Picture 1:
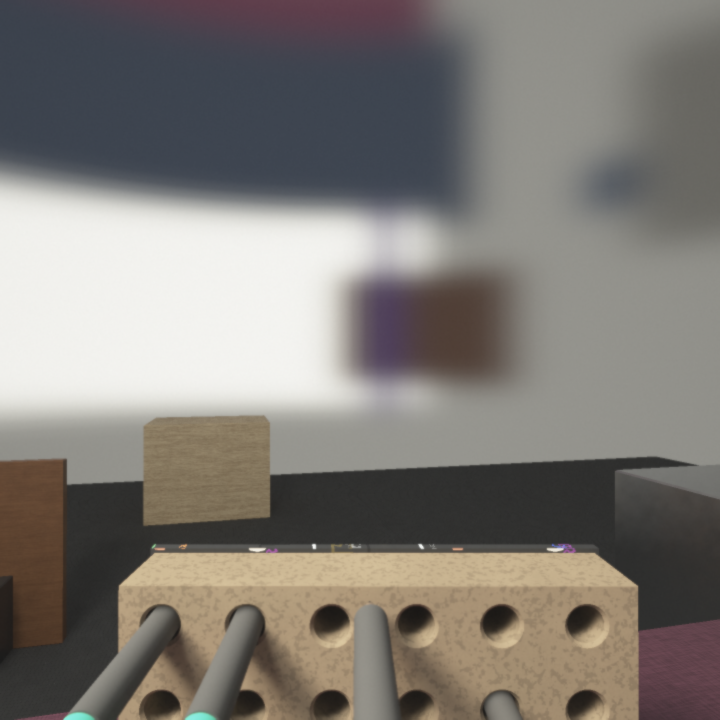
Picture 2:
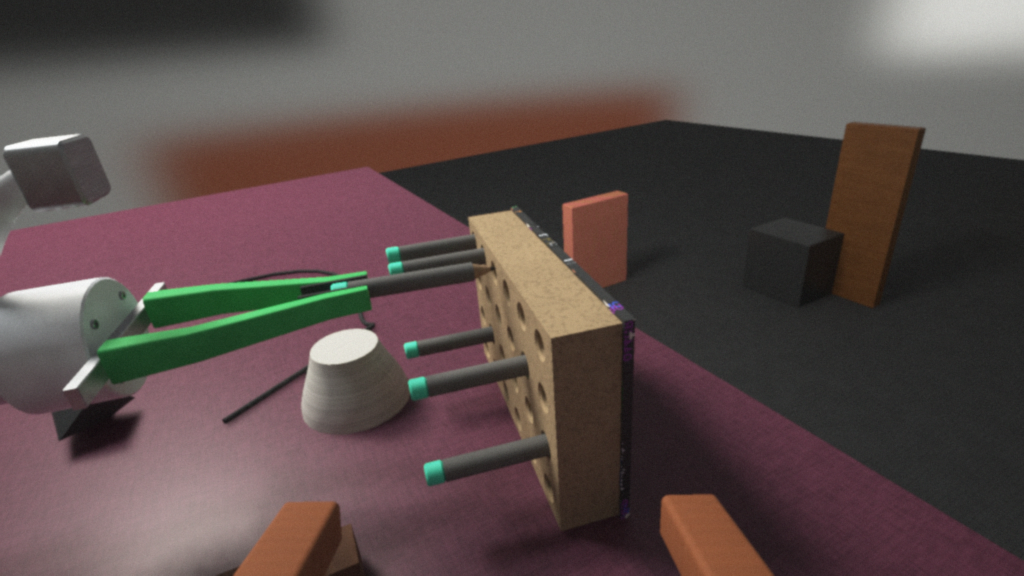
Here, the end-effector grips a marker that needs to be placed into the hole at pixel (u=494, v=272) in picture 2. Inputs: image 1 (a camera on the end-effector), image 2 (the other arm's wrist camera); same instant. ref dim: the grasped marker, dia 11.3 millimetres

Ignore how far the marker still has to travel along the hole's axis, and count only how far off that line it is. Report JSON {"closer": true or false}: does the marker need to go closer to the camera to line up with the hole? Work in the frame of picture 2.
{"closer": false}

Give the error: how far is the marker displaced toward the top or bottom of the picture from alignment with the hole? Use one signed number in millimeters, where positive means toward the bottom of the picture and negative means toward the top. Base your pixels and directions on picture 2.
-3 mm

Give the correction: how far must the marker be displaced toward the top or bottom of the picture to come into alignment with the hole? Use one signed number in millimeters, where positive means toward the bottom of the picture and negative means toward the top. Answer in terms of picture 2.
+3 mm
